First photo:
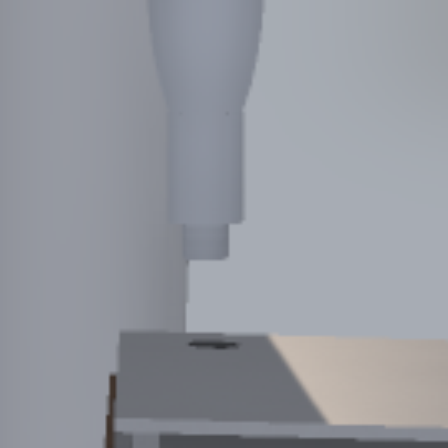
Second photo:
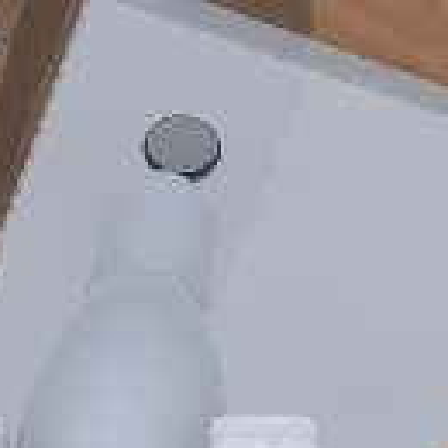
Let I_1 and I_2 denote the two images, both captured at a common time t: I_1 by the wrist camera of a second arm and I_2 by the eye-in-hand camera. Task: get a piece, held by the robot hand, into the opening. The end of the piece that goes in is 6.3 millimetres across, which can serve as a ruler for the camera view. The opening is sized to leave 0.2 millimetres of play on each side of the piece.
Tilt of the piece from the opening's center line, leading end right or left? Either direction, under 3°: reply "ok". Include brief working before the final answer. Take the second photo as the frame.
Leading end at (163, 199)
30 mm back along its center line: (129, 401)
If it were straight, that would be at (144, 402)
The difference has a component of 14.5 px left
At about 13.2 px/mm, that's 14.5 / 13.2 = 1.1 mm
Its back end leans asin(1.1 / 30) = 2° that way, so its leading end points right
=> ok
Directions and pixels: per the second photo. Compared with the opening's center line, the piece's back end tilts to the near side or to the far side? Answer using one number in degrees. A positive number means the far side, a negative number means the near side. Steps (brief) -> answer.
If it were straight, the piece would be seen about 31° from end-on
It's seen about 31° from end-on
Its back end leans 31 - 31 = 0°
=> 0
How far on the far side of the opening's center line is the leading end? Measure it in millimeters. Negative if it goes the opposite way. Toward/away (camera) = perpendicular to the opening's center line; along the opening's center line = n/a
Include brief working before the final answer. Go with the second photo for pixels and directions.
The second photo: leading end at (163, 199), opening at (181, 149)
The first photo: leading end at (205, 258), opening at (213, 344)
Let g be the gap along the axis, d the offset away from the second photo's camera, and s the offset to the right in the second photo
s ≈ -1.2 mm
In the second photo it looks 4.5 mm out along the axis: 0.49 g + 0.87 d + 0.01 s = 4.5
In the first photo it looks 11.6 mm out along the axis: 0.99 g - 0.13 d + 0.04 s = 11.6
Solving: g = 11.6 mm, d = -1.3 mm
=> -1.3
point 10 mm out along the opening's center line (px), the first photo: (216, 271)
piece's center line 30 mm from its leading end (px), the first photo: (205, 28)
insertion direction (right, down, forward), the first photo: [-0.03, 0.96, 0.29]
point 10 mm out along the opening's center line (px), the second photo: (177, 204)
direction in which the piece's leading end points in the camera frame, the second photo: [0.06, -0.57, 0.82]
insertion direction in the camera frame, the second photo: [0.03, -0.57, 0.82]
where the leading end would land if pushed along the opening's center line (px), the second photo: (170, 136)
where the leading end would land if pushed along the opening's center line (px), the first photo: (202, 343)
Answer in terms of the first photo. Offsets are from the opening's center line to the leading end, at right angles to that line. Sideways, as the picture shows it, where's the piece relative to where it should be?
Too far left
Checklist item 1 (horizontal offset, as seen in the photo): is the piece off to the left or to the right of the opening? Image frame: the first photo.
Left
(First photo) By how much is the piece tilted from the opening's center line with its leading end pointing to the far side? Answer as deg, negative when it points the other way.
1
